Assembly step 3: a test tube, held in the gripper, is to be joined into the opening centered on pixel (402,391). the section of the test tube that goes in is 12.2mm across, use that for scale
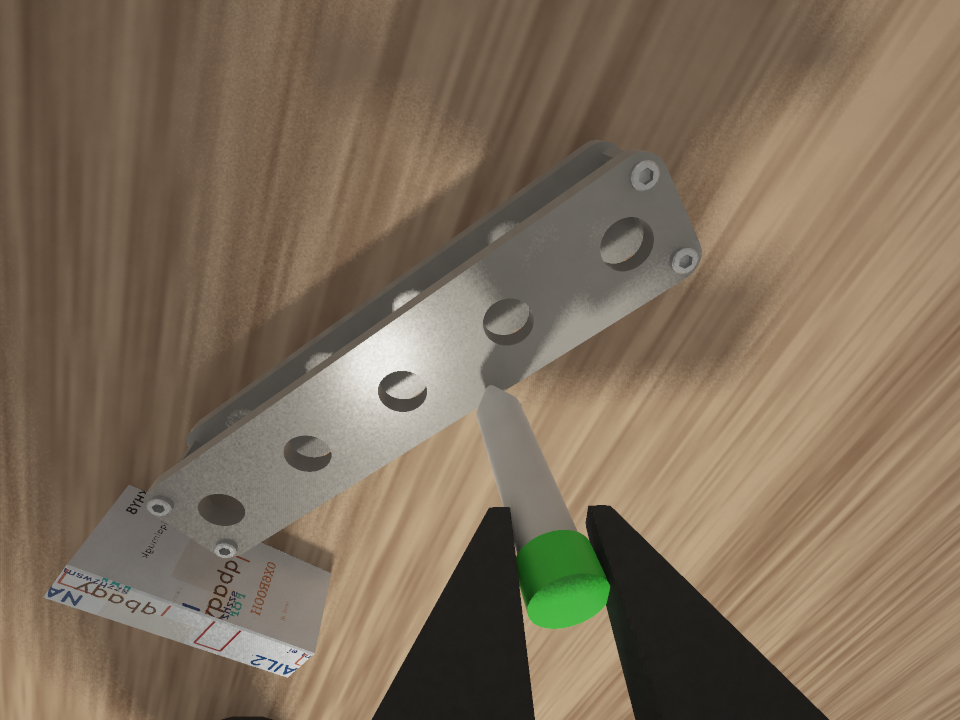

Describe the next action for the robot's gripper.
Tilt the test tube's rear end 5° left, pivoting on its tip. Move the test tube 24.8 mm left and 1.1 mm closer to the camera. Then guide it straight in.
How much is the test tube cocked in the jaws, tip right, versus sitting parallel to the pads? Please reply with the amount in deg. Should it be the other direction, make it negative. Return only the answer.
-9
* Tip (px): (490, 389)
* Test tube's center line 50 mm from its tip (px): (542, 529)
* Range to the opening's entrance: 13.6 cm
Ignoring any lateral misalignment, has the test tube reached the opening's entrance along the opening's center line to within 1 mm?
Yes
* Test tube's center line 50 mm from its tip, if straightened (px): (520, 527)
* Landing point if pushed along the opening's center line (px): (490, 389)
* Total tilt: 5°
